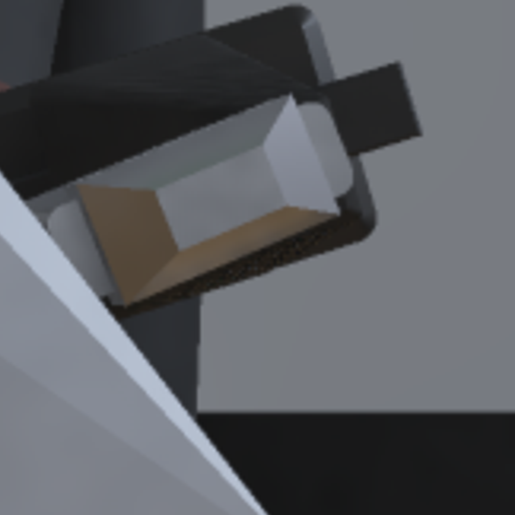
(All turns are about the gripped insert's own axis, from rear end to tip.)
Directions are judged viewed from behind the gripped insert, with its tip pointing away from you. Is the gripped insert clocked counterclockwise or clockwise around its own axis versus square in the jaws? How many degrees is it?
clockwise, 5 deg
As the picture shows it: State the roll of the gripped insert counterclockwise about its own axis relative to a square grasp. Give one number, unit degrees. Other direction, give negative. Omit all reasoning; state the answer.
5
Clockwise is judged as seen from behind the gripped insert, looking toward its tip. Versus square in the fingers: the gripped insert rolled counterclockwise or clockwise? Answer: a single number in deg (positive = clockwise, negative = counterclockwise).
5
